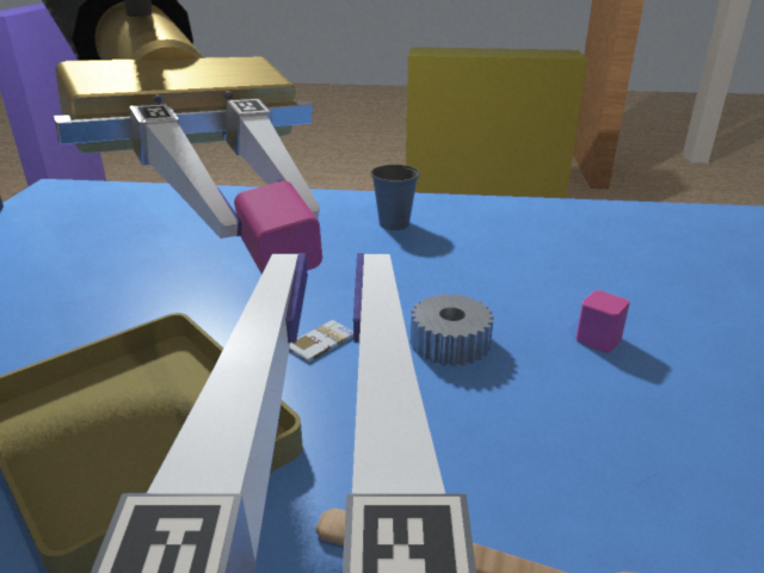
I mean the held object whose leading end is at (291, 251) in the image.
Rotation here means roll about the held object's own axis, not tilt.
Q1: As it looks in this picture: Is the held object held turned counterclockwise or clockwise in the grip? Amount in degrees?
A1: 11° counterclockwise
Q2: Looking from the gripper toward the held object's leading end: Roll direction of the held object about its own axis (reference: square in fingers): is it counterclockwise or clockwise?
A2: Clockwise
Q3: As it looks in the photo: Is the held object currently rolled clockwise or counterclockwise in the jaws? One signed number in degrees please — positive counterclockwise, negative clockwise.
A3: +11
